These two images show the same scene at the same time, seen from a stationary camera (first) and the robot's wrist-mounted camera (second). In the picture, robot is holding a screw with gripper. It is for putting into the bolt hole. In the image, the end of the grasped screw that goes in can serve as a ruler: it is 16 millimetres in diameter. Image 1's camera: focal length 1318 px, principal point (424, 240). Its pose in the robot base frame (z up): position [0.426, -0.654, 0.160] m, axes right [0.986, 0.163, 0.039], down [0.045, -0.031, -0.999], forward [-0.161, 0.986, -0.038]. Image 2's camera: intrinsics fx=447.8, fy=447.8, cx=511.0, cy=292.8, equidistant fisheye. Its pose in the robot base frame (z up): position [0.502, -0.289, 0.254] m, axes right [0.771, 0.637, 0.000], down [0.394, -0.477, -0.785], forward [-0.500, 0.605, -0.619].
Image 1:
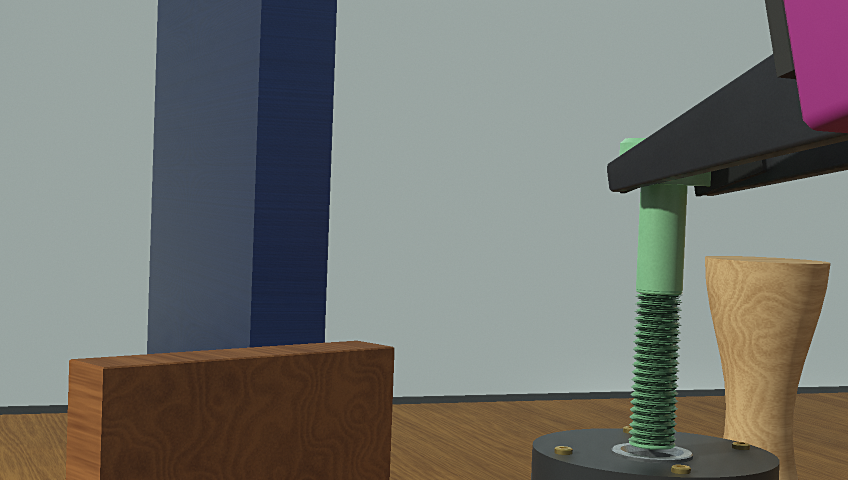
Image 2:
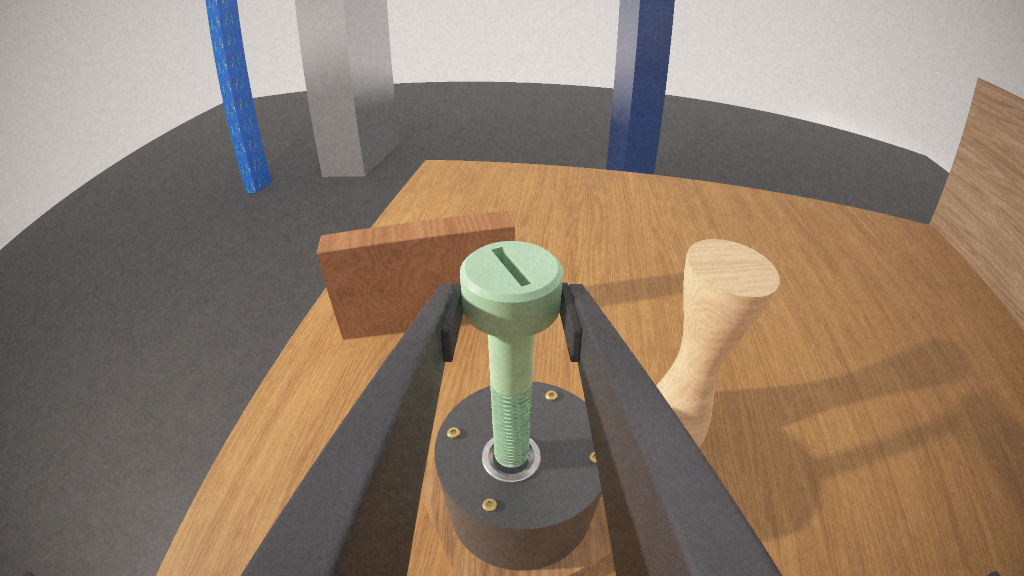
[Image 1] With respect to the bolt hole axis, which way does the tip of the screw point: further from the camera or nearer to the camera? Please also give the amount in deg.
0°
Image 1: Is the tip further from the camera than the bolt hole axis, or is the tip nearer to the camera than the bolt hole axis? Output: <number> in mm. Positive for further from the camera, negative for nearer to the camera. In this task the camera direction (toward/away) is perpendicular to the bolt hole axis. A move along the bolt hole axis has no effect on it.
0.2
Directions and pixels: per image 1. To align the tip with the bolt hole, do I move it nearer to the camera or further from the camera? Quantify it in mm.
nearer, 0.2 mm
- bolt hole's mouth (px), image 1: (652, 450)
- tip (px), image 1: (652, 445)
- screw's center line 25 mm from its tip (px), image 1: (655, 371)
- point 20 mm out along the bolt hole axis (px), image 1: (654, 391)
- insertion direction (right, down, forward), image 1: [-0.04, 1.00, 0.04]
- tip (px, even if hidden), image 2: (511, 453)
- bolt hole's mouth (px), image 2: (511, 455)
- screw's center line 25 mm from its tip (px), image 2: (511, 422)
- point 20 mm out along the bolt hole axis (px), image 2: (511, 431)
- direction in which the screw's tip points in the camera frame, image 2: [0.00, 0.79, 0.62]
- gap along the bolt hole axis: 1.7 mm
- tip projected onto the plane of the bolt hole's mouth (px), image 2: (511, 455)
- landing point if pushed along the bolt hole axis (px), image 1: (651, 450)
